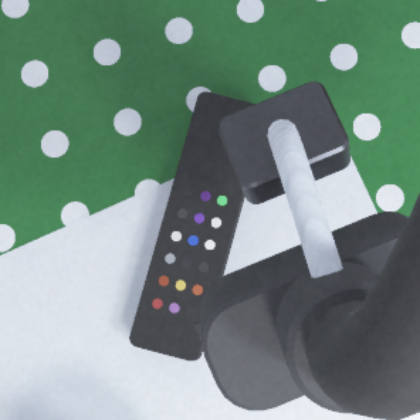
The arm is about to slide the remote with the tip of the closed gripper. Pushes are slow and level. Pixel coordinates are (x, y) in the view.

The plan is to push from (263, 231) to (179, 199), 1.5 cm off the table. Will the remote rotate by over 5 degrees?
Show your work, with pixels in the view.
In the view, it goes mostly left.
The center of mass is at (199, 225).
The push's line passes above the center of mass.
Pushing left, above the center of mass, turns it counterclockwise.
Answer: Yes
